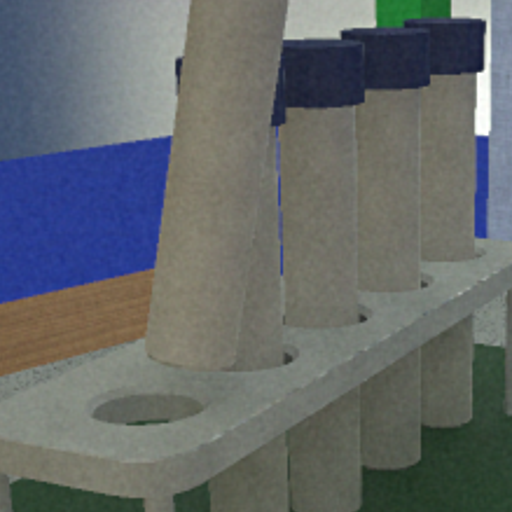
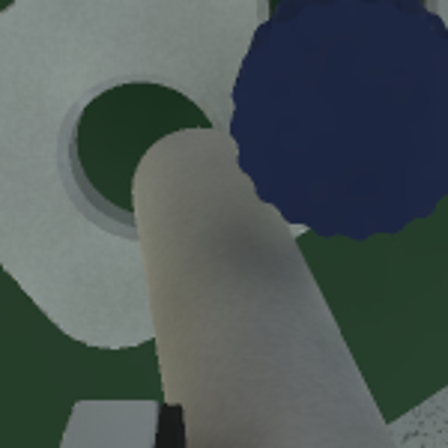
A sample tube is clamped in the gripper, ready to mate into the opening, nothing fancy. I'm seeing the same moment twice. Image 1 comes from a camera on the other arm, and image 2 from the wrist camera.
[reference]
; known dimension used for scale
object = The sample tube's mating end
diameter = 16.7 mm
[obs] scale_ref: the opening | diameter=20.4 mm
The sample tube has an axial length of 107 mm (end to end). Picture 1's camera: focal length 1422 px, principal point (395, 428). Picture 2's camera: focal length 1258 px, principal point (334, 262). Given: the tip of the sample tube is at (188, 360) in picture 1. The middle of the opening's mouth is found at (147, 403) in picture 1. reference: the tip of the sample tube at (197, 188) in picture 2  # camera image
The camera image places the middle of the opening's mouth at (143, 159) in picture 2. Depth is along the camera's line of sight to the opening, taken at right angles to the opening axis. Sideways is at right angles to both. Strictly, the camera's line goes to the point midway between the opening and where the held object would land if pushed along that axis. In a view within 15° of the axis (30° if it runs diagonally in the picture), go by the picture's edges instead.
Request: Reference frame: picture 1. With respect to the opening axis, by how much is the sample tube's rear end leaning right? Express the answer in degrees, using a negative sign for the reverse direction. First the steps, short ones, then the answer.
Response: Tip at (188, 360)
50 mm back along its center line: (227, 86)
If it were straight, that would be at (172, 84)
The difference has a component of 55.2 px right
At about 5.78 px/mm, that's 55.2 / 5.78 = 9.6 mm
Its rear end leans asin(9.6 / 50) = 11° that way, so its tip points left
Answer: 11

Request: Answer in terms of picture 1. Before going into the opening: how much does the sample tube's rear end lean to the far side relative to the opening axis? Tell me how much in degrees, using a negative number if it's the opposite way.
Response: 3

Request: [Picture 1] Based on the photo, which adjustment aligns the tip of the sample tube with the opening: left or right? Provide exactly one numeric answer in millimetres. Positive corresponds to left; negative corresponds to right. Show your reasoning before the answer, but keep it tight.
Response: Tip at (188, 360), opening at (147, 403)
Gap along the axis ≈ 7.7 mm
Pushed straight in, it lands at (191, 399)
Its miss has a component of 43.7 px right
Scale that way ≈ 5.44 px/mm
Offset = 43.7 / 5.44 = 8.0 mm
Answer: 8.0

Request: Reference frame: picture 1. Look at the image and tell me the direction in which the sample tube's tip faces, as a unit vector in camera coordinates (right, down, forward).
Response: [-0.17, 0.95, 0.26]

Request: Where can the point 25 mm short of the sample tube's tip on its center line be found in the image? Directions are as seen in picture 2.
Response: (219, 258)

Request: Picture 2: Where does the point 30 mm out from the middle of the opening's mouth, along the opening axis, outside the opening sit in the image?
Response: (104, 234)

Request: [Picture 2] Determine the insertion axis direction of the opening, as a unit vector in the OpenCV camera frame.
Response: [0.00, -0.36, 0.93]

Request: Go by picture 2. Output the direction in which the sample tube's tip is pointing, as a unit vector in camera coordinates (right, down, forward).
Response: [-0.20, -0.36, 0.91]

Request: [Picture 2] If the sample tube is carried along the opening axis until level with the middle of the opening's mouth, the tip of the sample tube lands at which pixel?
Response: (203, 171)
